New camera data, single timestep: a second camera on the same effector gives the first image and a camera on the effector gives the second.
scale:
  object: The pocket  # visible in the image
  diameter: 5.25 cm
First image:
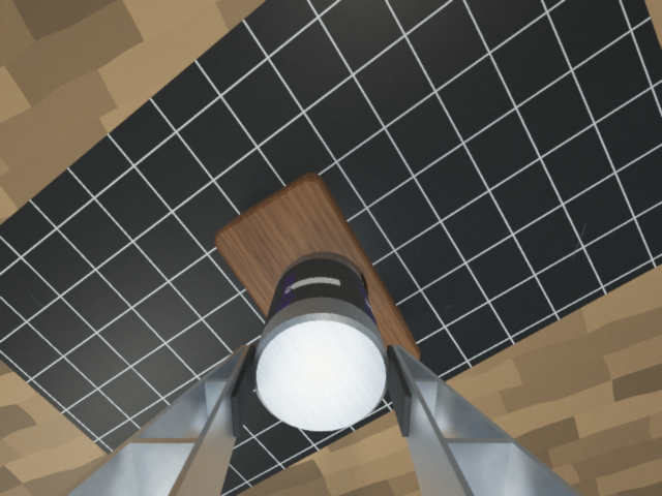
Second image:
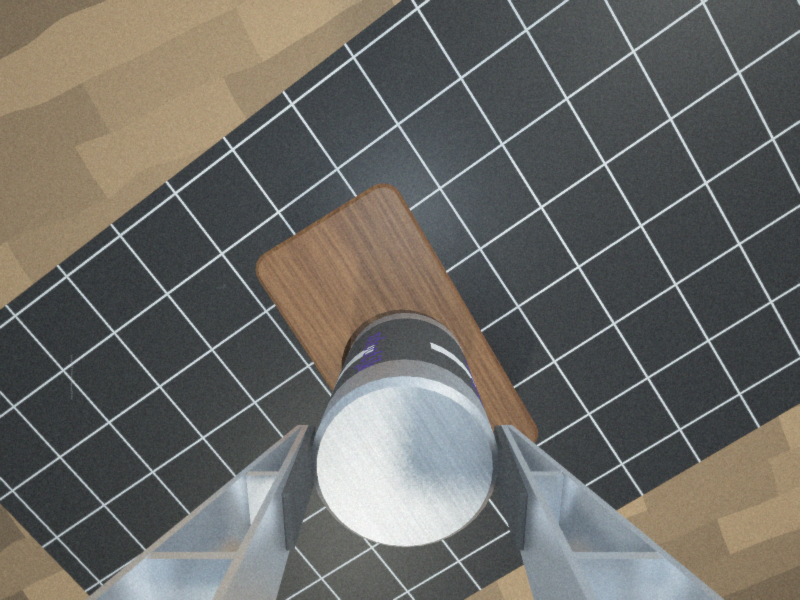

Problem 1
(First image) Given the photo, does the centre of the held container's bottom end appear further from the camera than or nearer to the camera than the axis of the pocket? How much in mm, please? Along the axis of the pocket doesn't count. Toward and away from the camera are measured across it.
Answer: Nearer, 0.2 mm
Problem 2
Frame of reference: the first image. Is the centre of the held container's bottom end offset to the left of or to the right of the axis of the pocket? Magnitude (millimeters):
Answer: Left, 1.7 mm
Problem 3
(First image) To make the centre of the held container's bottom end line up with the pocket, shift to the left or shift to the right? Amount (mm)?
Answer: Right, 1.7 mm
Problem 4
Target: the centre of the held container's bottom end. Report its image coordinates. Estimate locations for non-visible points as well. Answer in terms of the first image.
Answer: (320, 294)
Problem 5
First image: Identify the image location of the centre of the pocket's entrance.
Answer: (323, 294)
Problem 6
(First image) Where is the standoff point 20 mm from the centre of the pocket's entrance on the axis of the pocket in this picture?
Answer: (323, 309)
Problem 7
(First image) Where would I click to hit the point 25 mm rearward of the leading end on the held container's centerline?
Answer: (320, 313)
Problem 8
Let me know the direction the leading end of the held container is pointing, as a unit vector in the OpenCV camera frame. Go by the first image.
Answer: [-0.01, -0.29, 0.96]
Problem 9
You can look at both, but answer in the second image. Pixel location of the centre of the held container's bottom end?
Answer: (405, 369)
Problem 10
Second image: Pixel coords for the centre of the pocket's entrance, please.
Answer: (402, 369)
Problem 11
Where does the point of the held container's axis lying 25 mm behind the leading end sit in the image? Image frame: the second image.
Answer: (405, 392)
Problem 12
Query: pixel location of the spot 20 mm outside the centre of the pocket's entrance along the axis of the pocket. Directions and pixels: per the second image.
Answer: (401, 386)
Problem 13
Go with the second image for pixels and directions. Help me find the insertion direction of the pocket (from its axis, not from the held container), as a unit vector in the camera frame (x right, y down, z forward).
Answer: [0.00, -0.20, 0.98]
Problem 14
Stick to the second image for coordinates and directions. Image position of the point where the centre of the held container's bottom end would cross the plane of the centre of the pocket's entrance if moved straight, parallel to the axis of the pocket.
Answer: (405, 369)
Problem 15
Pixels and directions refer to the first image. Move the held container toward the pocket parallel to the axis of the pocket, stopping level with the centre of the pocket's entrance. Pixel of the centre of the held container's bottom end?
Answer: (320, 294)
